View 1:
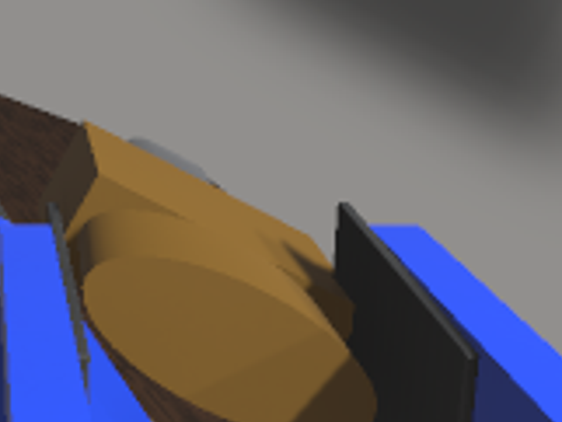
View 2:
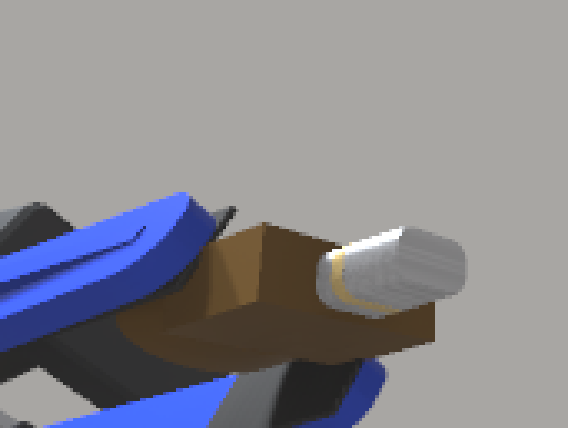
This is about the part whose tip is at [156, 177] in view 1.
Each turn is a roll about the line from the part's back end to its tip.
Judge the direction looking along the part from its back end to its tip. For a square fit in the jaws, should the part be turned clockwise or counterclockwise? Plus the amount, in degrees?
27 degrees counterclockwise
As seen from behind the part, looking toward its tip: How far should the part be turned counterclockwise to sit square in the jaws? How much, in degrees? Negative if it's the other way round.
27
